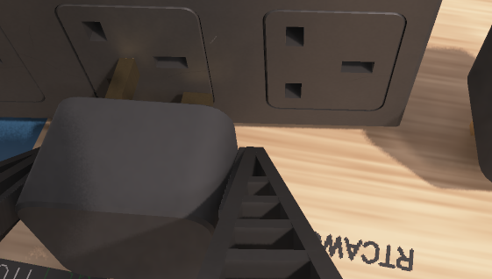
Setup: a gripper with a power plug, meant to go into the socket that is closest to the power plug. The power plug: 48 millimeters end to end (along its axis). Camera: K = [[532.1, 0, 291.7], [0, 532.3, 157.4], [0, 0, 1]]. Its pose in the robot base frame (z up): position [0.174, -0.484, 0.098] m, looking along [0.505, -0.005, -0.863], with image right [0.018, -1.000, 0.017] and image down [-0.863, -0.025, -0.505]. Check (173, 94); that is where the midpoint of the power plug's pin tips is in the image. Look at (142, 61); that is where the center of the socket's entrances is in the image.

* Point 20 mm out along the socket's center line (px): (129, 123)
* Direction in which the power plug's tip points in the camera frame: [0.08, -0.83, 0.56]
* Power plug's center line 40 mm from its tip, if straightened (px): (151, 224)
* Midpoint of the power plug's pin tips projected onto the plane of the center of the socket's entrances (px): (173, 89)

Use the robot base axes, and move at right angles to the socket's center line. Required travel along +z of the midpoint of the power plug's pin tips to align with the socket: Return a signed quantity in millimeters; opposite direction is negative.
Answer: 12

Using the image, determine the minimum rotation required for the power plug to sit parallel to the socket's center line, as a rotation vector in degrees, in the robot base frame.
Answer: [0, -4, 4]

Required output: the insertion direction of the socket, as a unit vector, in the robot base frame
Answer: [1.00, 0.00, 0.00]

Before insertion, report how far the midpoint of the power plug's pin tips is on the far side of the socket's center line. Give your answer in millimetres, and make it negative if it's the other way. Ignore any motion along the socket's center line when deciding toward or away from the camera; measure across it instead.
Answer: 9

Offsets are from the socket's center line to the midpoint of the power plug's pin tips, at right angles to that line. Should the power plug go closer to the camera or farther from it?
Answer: Closer

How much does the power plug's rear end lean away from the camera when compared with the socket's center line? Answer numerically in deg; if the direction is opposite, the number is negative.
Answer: -2

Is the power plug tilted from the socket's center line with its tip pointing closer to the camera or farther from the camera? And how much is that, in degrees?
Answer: Farther, 2°

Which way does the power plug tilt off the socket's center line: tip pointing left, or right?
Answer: Right

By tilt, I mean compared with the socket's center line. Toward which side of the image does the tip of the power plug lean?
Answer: Right

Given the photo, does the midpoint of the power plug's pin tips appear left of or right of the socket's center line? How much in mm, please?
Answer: Right, 9 mm

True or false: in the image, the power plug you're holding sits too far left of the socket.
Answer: False
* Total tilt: 5°
